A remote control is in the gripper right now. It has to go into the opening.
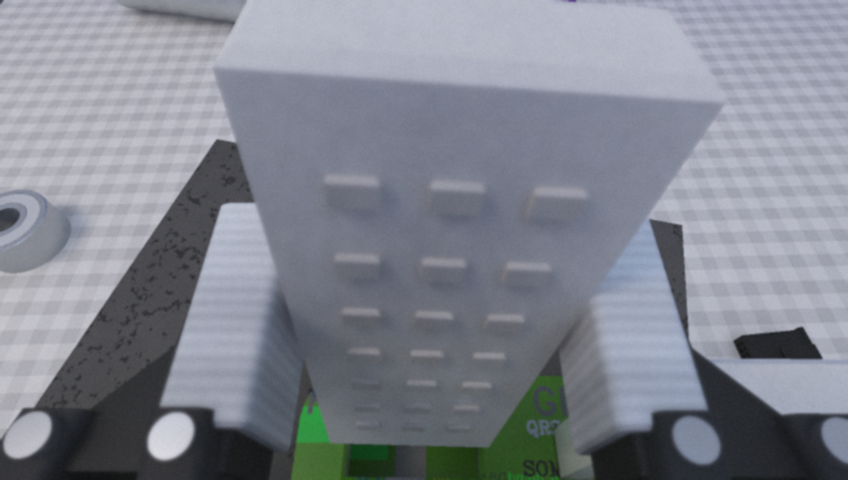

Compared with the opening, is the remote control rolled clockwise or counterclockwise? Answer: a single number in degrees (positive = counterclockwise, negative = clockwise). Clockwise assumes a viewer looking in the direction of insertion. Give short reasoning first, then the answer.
Across its lower end, its midline runs from (339, 416) to (480, 421)
Matched to the opening, that would run from (339, 416) to (480, 421)
So it's rolled about 0°
Final answer: 0
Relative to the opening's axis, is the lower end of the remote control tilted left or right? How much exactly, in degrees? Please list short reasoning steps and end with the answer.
Lower end at (410, 418)
50 mm back along its center line: (425, 326)
If it were straight, that would be at (399, 353)
The difference has a component of 25.8 px right
At about 5.98 px/mm, that's 25.8 / 5.98 = 4.3 mm
Its top leans asin(4.3 / 50) = 5° that way, so its lower end points left
Final answer: 5 degrees left
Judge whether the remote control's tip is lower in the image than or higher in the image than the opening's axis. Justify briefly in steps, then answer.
Lower end at (410, 418), opening at (413, 450)
Gap along the axis ≈ 25.5 mm
Pushed straight in, it lands at (413, 437)
Its miss has a component of 13.4 px toward the top of the picture
Scale that way ≈ 3.61 px/mm
Offset = 13.4 / 3.61 = 3.7 mm
Final answer: higher
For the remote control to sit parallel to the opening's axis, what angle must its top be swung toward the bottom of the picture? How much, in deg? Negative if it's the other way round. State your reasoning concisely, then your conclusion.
Lower end at (410, 418)
50 mm back along its center line: (425, 326)
If it were straight, that would be at (399, 353)
The difference has a component of 27.5 px toward the top of the picture
At about 5.73 px/mm, that's 27.5 / 5.73 = 4.8 mm
Its top leans asin(4.8 / 50) = 6° that way, so its lower end points toward the bottom of the picture
Final answer: 6
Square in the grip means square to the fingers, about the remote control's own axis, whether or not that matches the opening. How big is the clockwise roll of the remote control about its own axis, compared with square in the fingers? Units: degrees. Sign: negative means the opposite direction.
0
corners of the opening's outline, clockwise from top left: (349, 424), (478, 425), (481, 477), (344, 476)
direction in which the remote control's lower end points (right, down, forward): [-0.07, 0.62, 0.78]
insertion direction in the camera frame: [0.01, 0.54, 0.84]
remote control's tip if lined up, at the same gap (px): (409, 434)
